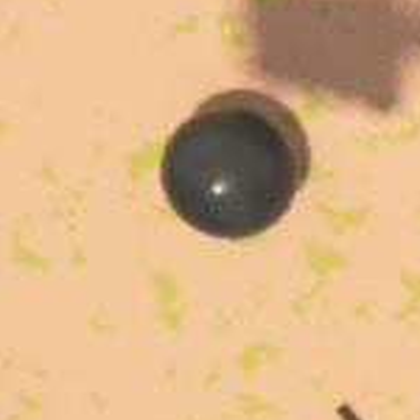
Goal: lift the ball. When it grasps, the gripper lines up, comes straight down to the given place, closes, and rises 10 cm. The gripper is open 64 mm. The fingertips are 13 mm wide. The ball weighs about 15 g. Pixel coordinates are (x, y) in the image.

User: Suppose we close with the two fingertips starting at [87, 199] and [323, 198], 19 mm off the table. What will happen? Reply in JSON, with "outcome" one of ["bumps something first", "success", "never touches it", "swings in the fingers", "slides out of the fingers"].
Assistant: {"outcome": "success"}
